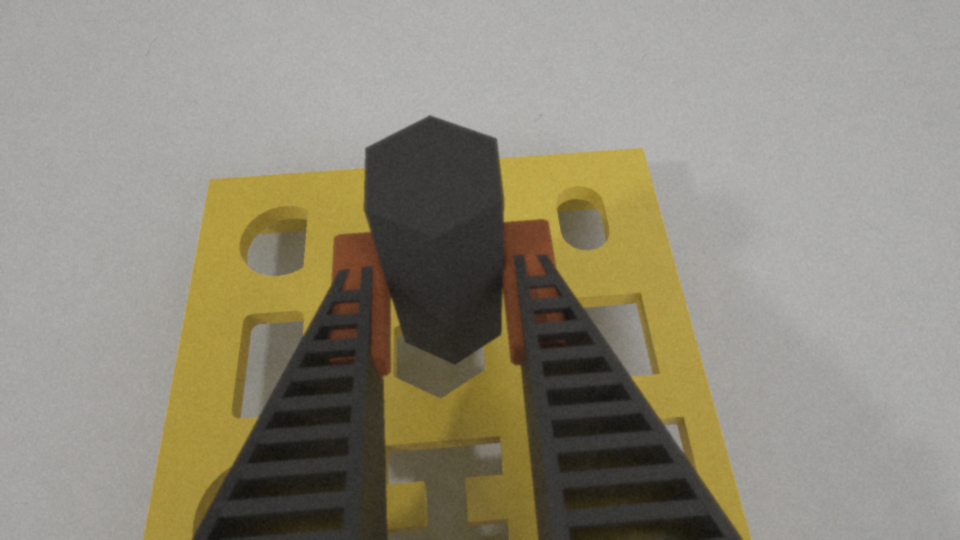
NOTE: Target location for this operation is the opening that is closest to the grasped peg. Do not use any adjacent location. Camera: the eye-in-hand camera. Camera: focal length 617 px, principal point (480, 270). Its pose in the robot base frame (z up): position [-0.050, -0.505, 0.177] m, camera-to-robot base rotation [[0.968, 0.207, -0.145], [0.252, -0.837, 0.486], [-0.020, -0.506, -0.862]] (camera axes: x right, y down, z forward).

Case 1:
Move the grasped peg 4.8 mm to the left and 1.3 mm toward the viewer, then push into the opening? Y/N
Yes. It's already straight, so go ahead.
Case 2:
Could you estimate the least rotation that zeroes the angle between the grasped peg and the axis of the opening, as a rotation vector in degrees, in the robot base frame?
[0, 0, 0]
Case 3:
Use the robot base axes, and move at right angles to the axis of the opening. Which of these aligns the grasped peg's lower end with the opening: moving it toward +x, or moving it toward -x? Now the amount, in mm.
3.8 mm -x
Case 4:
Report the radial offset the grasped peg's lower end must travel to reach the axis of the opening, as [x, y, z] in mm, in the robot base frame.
[-3.8, -3.2, 0.0]
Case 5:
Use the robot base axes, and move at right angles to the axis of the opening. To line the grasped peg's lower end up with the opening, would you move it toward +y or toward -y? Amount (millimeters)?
3.2 mm -y
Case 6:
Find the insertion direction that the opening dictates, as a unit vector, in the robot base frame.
[0.00, 0.00, -1.00]
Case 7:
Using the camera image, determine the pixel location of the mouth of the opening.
(438, 348)
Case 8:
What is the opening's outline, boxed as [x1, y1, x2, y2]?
[393, 304, 484, 395]
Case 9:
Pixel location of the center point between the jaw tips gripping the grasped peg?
(443, 239)
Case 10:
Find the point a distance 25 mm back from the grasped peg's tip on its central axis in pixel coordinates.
(444, 260)
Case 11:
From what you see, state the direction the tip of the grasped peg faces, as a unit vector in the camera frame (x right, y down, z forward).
[0.02, 0.51, 0.86]
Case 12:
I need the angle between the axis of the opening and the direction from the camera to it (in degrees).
24
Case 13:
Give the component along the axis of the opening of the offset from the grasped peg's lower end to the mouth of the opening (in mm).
16.4
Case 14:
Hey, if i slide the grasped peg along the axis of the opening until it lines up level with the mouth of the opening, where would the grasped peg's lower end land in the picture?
(455, 341)
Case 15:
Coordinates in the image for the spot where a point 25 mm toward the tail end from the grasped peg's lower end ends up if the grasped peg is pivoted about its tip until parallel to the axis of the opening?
(444, 260)
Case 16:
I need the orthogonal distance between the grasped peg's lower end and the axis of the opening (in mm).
5.0
